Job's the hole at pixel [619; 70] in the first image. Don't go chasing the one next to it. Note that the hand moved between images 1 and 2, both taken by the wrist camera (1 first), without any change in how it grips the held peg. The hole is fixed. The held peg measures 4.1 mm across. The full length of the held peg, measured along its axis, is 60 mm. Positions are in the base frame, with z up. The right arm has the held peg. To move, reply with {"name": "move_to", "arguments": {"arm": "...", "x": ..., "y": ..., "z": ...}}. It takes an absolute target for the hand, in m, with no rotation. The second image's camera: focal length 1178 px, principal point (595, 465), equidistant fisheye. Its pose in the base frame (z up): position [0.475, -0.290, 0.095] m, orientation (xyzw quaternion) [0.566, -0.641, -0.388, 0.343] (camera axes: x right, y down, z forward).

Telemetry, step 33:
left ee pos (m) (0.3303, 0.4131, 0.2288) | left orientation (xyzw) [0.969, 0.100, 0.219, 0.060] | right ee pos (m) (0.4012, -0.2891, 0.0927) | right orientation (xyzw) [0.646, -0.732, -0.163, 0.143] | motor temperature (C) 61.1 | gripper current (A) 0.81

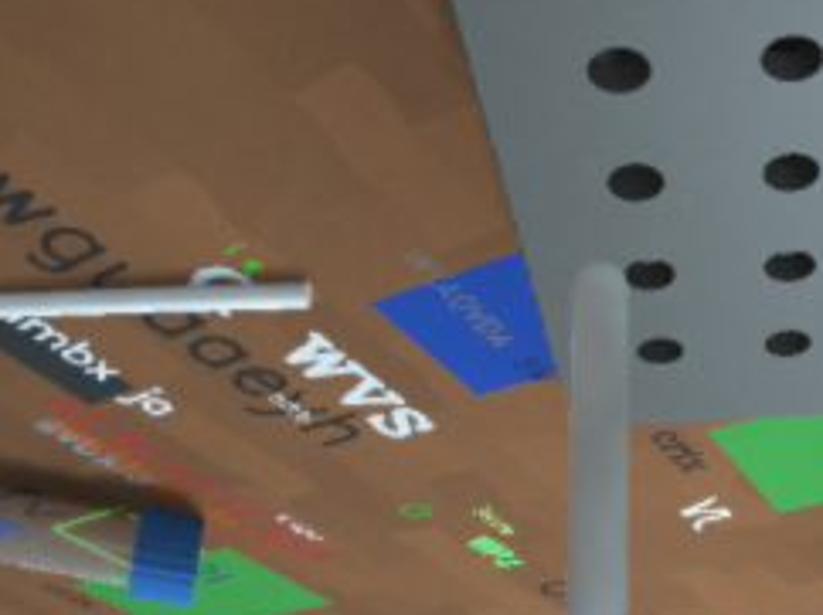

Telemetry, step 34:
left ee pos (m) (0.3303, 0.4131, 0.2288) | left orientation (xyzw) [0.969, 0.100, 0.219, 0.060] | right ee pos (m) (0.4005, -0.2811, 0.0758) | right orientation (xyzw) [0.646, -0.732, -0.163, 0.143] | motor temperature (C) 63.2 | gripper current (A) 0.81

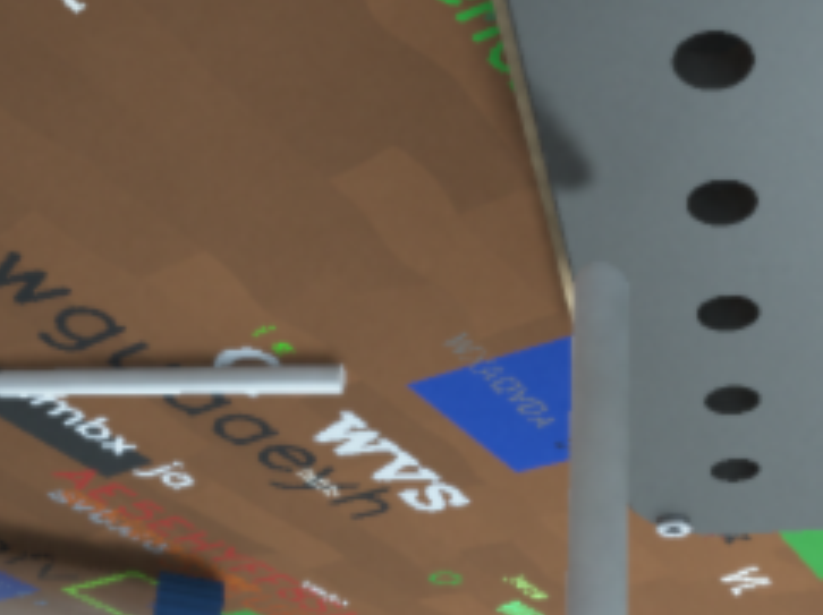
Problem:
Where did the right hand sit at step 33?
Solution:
(0.4012, -0.2891, 0.0927)
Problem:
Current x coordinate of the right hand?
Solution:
0.4005 m
